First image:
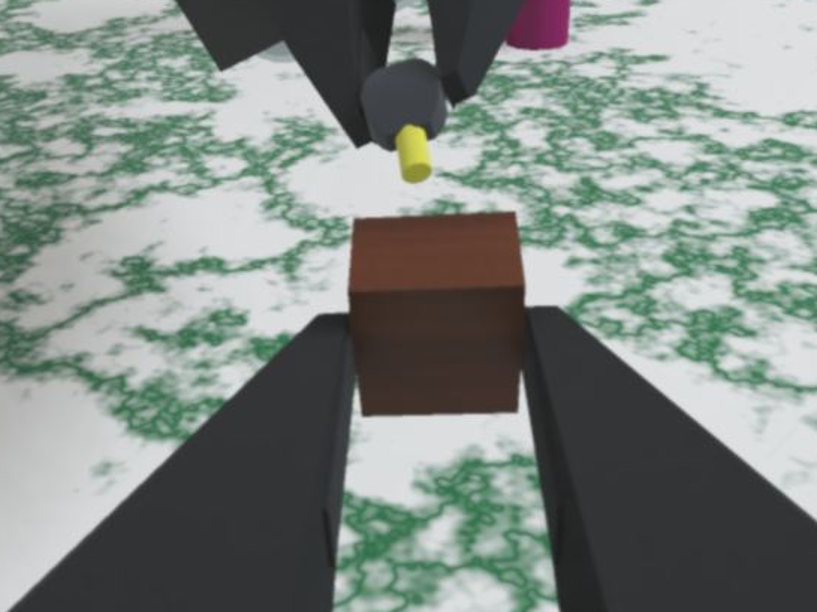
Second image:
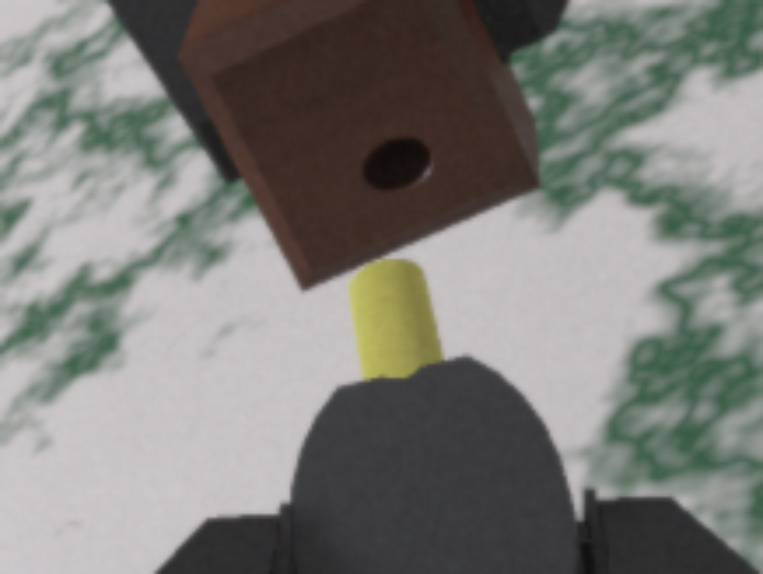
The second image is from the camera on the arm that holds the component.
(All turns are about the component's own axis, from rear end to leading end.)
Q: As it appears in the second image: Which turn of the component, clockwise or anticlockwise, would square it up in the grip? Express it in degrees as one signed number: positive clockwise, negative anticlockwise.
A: 10

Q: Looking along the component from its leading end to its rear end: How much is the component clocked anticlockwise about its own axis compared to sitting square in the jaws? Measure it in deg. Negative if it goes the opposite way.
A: -10

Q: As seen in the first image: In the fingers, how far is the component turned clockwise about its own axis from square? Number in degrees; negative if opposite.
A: 10

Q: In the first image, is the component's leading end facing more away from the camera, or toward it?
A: Toward

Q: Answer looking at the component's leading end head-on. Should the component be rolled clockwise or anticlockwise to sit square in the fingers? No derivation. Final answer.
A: Anticlockwise

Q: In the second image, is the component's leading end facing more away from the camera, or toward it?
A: Away
